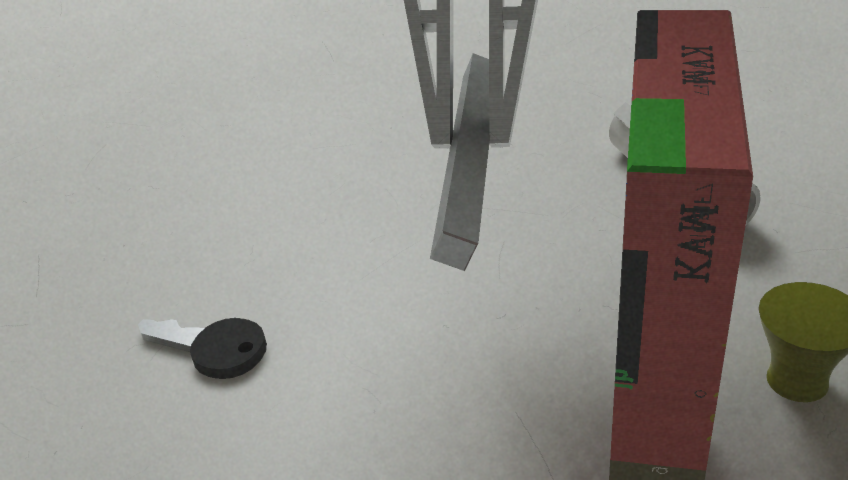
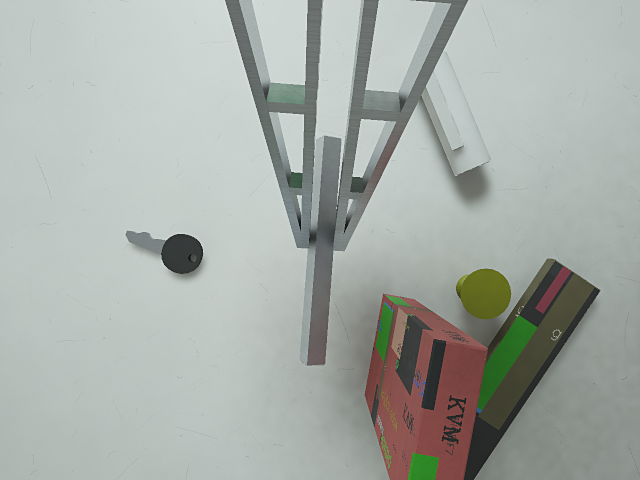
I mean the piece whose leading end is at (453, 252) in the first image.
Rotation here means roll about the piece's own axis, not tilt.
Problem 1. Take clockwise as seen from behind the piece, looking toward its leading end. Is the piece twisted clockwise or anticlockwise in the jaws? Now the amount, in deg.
Anticlockwise, 24°
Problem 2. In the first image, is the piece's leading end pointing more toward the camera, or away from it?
Toward
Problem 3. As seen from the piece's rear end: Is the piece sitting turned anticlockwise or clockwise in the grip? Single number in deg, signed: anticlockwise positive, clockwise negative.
24
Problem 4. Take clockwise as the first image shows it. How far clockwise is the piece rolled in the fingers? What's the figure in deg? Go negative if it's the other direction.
24
